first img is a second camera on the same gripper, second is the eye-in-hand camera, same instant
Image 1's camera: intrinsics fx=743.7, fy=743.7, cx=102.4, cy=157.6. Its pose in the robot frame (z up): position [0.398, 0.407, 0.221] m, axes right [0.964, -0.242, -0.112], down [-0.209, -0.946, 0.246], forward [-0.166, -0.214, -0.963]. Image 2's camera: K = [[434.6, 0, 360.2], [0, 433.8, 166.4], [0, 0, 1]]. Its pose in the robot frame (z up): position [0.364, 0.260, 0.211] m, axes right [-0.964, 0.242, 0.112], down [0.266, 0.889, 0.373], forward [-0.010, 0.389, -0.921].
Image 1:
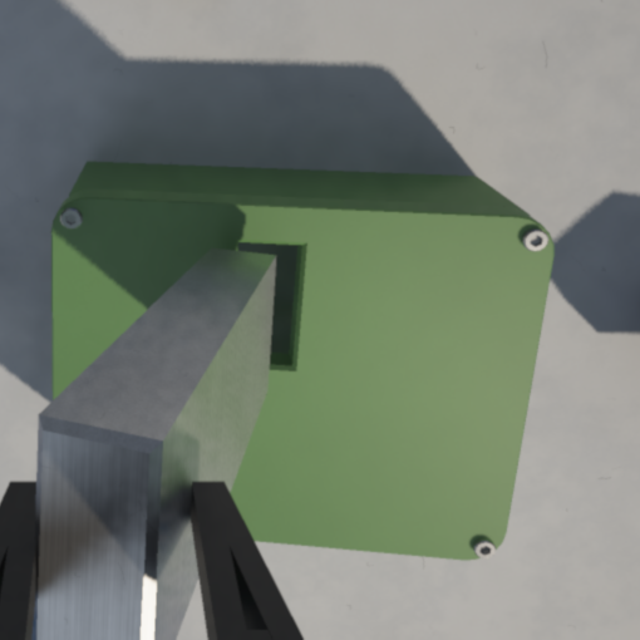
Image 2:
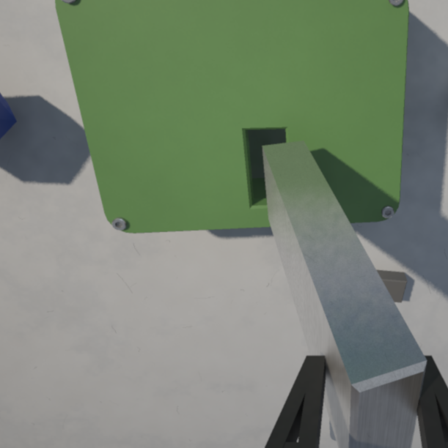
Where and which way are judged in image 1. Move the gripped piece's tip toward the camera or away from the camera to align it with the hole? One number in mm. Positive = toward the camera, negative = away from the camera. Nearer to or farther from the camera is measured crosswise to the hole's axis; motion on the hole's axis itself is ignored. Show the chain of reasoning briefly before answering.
Image 1: leading end at (240, 317), hole at (266, 306)
Image 2: leading end at (284, 179), hole at (268, 169)
Let g be the gap along the axis, d the offset away from image 1's camera, and s the offset to the right in image 1
s ≈ -6.7 mm
In image 1 it looks 1.4 mm out along the axis: 0.44 g + 0.9 d + 0.03 s = 1.4
In image 2 it looks 2.6 mm out along the axis: 0.39 g - 0.81 d + 0.44 s = 2.6
Solving: g = 8.9 mm, d = -2.6 mm
Answer: -2.6

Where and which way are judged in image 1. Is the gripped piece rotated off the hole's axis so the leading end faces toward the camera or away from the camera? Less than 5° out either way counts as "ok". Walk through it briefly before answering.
Leading end at (240, 317)
50 mm back along its center line: (192, 397)
If it were straight, that would be at (258, 443)
The difference has a component of 47.6 px toward the camera
At about 4.94 px/mm, that's 47.6 / 4.94 = 9.6 mm
Its back end leans asin(9.6 / 50) = 11° that way, so its leading end points away from the camera
Answer: Away

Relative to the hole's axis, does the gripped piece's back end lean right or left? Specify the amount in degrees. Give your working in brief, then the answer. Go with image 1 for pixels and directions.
Leading end at (240, 317)
50 mm back along its center line: (192, 397)
If it were straight, that would be at (258, 443)
The difference has a component of 56.9 px left
At about 5.56 px/mm, that's 56.9 / 5.56 = 10.2 mm
Its back end leans asin(10.2 / 50) = 12° that way, so its leading end points right
Answer: Left, 12°

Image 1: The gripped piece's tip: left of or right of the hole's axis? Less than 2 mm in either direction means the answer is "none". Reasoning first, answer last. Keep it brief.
Leading end at (240, 317), hole at (266, 306)
Gap along the axis ≈ 8.9 mm
Pushed straight in, it lands at (238, 301)
Its miss has a component of 26.7 px left
Scale that way ≈ 3.96 px/mm
Offset = 26.7 / 3.96 = 6.7 mm
Answer: Left
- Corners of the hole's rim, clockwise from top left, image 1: (238, 243), (302, 246), (293, 367), (231, 363)
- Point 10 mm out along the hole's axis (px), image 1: (270, 324)
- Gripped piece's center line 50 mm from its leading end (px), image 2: (319, 263)
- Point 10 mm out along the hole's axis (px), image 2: (266, 179)
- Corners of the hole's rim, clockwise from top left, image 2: (244, 130), (285, 129), (289, 205), (251, 206)
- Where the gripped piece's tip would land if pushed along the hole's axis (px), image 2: (285, 171)

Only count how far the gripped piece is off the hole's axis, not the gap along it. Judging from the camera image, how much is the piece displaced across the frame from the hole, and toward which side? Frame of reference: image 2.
7.2 mm toward the right

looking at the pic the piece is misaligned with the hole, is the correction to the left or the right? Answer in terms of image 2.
to the left
